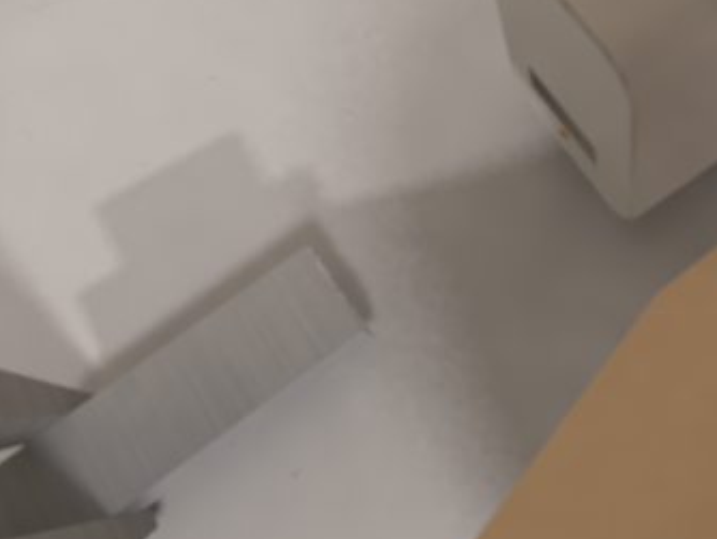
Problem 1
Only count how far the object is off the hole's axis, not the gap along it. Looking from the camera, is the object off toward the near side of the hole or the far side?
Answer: Far side
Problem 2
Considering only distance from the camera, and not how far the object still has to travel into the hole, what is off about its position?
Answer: It is too far from the camera
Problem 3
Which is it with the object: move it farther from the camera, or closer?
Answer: Move it closer to the camera, 9.7 mm.
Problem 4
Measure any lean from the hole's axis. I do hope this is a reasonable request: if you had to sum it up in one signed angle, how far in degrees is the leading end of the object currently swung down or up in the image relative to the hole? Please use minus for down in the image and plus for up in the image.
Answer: +3°
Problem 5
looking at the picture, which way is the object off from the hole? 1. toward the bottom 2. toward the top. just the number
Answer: 1
